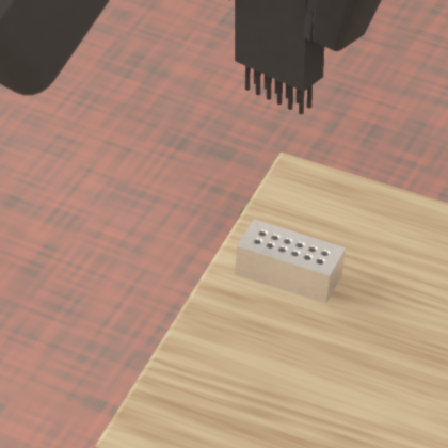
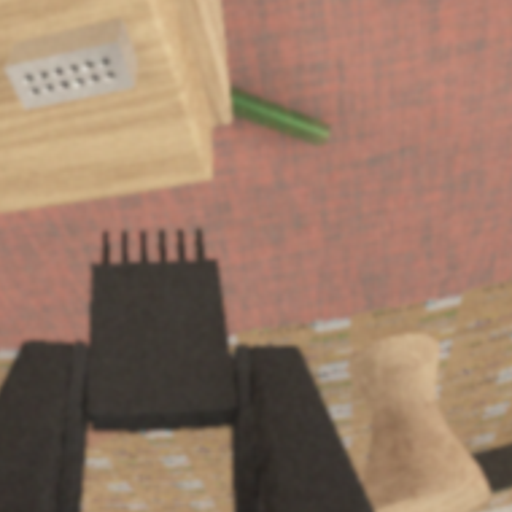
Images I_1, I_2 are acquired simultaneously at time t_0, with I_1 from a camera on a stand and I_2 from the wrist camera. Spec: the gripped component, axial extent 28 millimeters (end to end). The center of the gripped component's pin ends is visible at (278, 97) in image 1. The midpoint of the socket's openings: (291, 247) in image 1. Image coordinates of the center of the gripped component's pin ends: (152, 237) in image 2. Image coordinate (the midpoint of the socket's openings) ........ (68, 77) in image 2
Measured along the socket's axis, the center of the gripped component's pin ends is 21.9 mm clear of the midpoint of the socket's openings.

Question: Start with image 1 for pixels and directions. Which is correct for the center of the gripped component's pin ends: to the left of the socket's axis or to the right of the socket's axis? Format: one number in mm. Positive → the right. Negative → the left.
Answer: -5.2

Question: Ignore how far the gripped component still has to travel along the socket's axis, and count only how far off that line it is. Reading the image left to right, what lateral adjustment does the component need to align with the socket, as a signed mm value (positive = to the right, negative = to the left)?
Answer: +5.2 mm

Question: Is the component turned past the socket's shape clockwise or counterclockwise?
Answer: clockwise

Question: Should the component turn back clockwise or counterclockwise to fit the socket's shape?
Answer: counterclockwise

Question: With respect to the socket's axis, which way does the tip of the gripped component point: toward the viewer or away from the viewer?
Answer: toward

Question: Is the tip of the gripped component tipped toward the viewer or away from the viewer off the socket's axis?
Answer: toward

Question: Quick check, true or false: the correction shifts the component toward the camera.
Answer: True

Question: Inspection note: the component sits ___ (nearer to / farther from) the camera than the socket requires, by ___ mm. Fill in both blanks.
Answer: Farther from, 17.1 mm

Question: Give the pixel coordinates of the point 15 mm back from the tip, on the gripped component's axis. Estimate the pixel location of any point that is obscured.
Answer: (279, 30)

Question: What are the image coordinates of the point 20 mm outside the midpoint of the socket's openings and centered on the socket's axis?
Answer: (299, 166)

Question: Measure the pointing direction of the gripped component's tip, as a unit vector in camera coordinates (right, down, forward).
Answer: [0.03, 0.76, 0.65]

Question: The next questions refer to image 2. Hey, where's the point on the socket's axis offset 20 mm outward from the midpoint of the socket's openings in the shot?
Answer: (46, 165)

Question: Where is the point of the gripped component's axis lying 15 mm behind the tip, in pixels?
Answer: (157, 329)

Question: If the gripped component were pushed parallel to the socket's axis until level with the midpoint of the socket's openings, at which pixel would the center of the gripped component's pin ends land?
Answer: (158, 136)

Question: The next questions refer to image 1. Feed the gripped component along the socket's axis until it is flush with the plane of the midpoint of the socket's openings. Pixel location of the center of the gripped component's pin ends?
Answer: (269, 185)

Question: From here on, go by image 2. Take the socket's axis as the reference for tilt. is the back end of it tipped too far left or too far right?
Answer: right

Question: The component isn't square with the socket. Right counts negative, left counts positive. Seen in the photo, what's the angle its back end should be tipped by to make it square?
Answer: 5.0°
